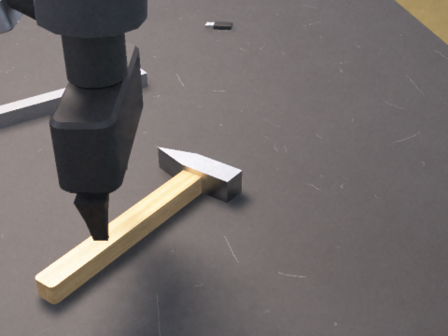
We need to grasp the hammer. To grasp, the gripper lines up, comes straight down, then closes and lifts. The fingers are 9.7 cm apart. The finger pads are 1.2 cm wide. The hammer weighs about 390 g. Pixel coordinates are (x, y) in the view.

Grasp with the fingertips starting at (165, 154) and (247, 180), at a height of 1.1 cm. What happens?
It slips out as the fingers close.
